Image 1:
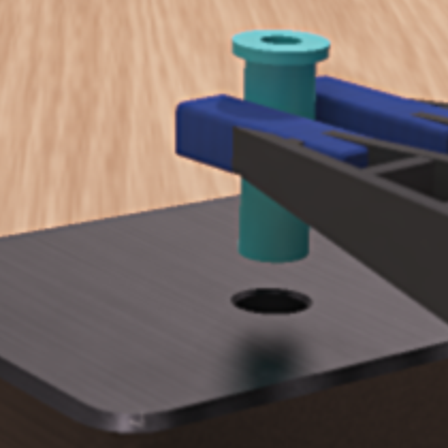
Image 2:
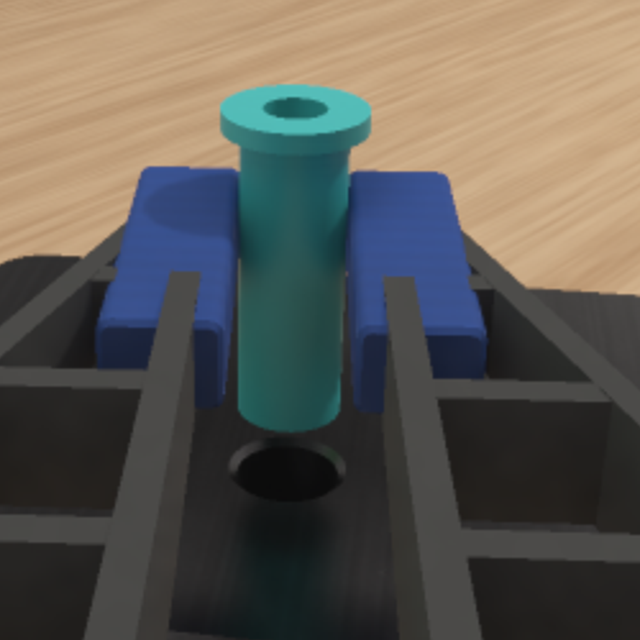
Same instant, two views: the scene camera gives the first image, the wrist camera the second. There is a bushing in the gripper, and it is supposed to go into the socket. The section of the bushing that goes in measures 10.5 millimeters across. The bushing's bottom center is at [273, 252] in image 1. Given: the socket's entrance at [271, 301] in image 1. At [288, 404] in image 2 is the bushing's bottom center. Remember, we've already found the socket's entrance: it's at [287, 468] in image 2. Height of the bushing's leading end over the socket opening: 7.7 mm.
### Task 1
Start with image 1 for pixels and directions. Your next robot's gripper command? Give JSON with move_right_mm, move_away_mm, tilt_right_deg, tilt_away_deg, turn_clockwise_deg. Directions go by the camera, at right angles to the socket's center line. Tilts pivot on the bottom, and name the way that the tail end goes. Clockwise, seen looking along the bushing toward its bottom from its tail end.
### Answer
{"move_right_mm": 0.0, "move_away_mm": 0.0, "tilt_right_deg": 0, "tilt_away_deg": 0, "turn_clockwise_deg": 0}
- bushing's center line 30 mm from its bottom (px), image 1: [280, 54]
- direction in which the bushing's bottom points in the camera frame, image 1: [-0.06, 0.95, 0.31]
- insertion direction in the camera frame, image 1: [-0.06, 0.95, 0.31]
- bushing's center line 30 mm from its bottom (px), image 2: [295, 129]
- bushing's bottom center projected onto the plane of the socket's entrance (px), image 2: [287, 468]
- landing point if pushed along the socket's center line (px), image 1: [271, 301]
